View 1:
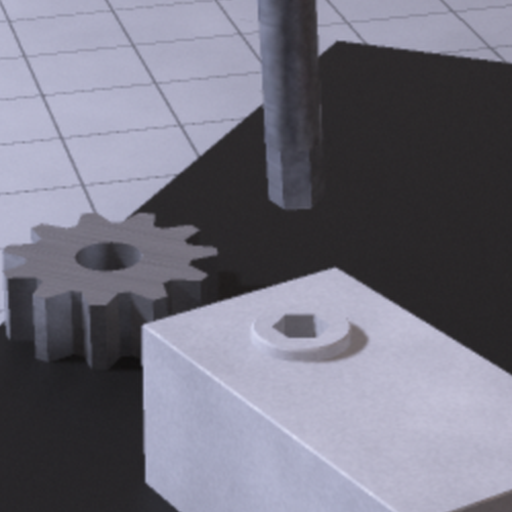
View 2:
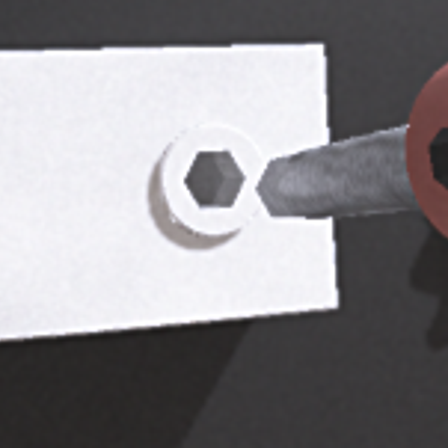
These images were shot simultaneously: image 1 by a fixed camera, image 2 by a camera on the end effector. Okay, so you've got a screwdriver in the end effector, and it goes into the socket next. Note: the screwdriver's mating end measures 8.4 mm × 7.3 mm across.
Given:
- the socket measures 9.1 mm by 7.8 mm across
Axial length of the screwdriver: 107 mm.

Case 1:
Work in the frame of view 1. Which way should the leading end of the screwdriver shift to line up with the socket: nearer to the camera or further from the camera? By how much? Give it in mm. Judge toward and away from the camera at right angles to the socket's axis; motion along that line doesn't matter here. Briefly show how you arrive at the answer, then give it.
View 1: tip at (297,200), socket at (301,326)
View 2: tip at (285,189), socket at (214,180)
Let g be the gap along the axis, d the offset away from view 1's camera, and s the offset to the right in view 1
s ≈ -1.0 mm
In view 1 it looks 19.1 mm out along the axis: 0.89 g + 0.46 d = 19.1
In view 2 it looks 8.8 mm out along the axis: 0.29 g + 0.83 d - 0.47 s = 8.8
Solving: g = 19.9 mm, d = 3.1 mm
=> Nearer, 3.1 mm

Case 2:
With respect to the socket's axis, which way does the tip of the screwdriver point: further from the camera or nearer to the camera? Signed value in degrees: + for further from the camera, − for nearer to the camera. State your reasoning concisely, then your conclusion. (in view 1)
Tip at (297,200)
30 mm back along its center line: (287,14)
If it were straight, that would be at (300,10)
The difference has a component of 3.0 px nearer to the camera
At about 2.31 px/mm, that's 3.0 / 2.31 = 1.3 mm
Its back end leans asin(1.3 / 30) = 2° that way, so its tip points further from the camera
=> 2
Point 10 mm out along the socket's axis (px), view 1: (302,267)
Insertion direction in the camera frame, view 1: [0.07, 0.87, 0.49]
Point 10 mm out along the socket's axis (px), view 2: (237,181)
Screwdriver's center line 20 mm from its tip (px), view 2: (344,179)
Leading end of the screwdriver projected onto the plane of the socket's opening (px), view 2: (237,186)
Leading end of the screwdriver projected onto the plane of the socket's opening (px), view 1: (295,316)

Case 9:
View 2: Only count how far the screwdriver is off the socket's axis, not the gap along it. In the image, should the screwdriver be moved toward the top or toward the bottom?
Top

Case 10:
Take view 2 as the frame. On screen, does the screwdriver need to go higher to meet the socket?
Yes
